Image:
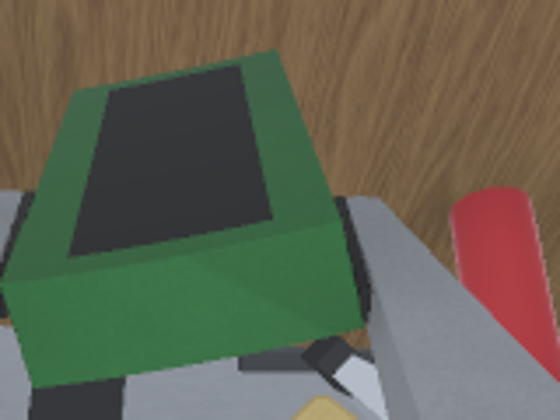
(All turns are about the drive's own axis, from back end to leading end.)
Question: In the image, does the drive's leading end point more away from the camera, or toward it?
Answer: Away
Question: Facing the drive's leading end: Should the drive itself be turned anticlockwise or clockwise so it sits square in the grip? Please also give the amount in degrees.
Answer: 13 degrees anticlockwise
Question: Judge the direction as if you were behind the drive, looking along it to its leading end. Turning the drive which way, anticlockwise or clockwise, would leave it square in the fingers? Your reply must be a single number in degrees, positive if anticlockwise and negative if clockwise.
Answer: -13
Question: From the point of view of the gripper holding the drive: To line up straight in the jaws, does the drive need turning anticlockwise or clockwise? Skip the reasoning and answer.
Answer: Clockwise
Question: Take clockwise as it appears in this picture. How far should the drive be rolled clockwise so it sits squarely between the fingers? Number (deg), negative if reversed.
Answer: 13
